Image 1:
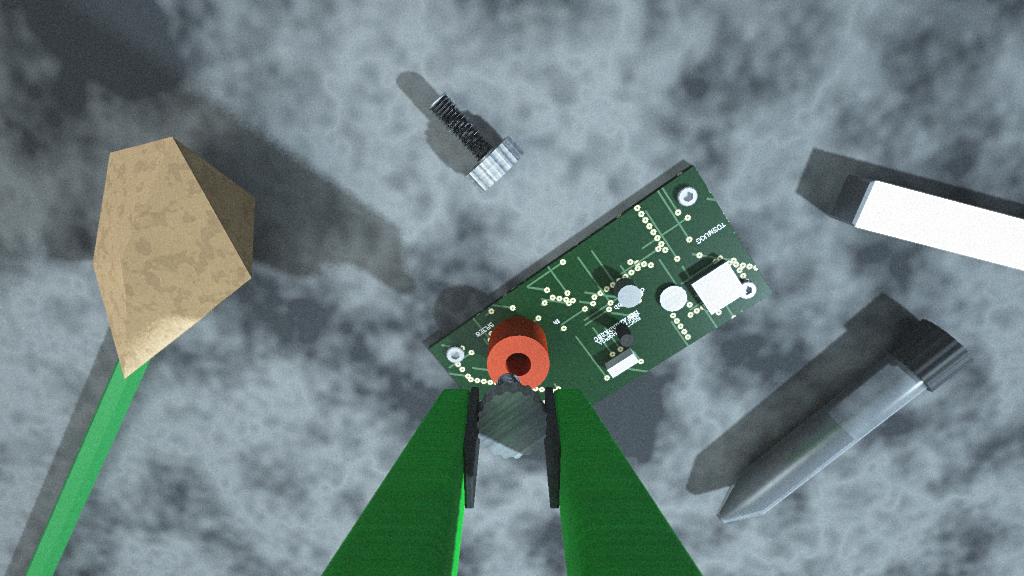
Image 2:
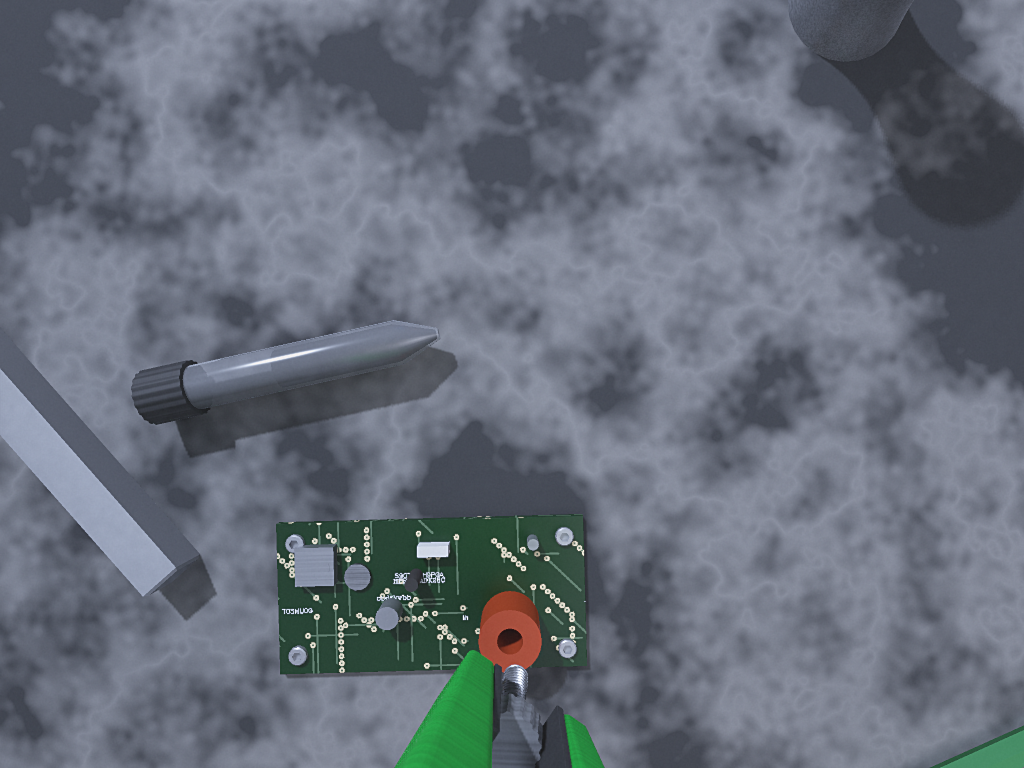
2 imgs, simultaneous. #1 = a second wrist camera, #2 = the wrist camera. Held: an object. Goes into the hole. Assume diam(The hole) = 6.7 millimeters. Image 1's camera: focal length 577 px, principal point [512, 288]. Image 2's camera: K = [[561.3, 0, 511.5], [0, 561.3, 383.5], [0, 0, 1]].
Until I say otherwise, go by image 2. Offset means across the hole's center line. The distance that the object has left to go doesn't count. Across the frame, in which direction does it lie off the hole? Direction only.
right
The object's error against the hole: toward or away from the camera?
Away
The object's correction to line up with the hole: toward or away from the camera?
Toward
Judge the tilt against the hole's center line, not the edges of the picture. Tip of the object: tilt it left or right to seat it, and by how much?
Left by 6°
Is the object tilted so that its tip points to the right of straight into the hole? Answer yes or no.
yes
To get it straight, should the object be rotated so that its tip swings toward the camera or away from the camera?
Away from the camera
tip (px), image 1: [508, 384]
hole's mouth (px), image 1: [518, 364]
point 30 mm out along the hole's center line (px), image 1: [519, 427]
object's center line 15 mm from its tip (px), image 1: [510, 409]
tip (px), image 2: [516, 676]
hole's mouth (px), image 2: [510, 641]
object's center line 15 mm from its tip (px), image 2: [509, 718]
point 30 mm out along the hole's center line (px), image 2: [509, 708]
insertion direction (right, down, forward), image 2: [0.00, 0.00, 1.00]
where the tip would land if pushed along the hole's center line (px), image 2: [515, 650]
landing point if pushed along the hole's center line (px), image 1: [508, 360]
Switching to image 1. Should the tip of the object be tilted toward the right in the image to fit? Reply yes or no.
yes
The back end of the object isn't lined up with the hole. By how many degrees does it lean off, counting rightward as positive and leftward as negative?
+2°
